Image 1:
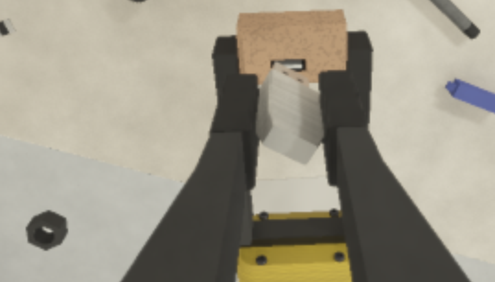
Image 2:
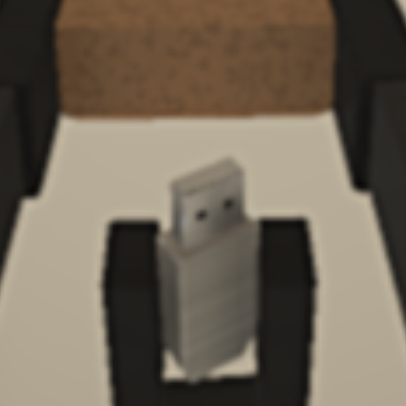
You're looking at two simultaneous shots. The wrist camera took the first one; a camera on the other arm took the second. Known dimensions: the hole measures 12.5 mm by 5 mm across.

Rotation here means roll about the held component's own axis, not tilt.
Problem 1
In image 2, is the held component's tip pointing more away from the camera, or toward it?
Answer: toward

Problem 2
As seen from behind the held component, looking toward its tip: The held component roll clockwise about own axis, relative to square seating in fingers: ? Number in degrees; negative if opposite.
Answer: 31

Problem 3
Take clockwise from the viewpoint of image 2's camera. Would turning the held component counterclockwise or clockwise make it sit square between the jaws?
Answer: clockwise
